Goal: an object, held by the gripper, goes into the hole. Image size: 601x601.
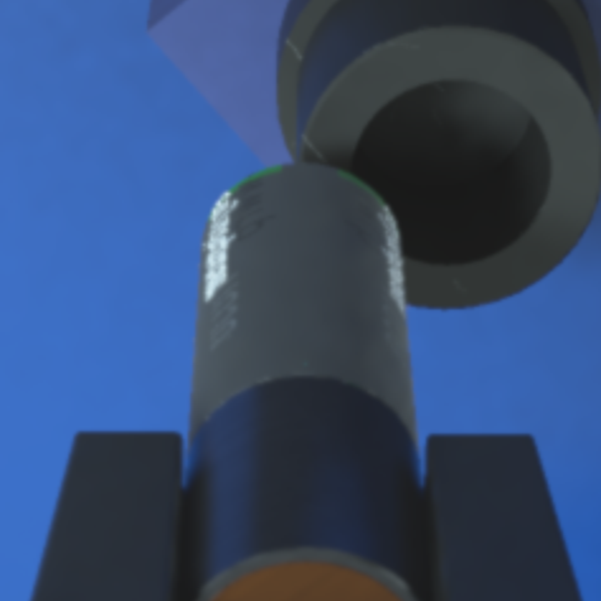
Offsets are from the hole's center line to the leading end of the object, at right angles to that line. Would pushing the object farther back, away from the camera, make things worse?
Yes
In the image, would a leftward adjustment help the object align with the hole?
No
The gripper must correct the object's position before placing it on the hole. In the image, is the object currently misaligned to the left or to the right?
To the left
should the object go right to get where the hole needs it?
yes
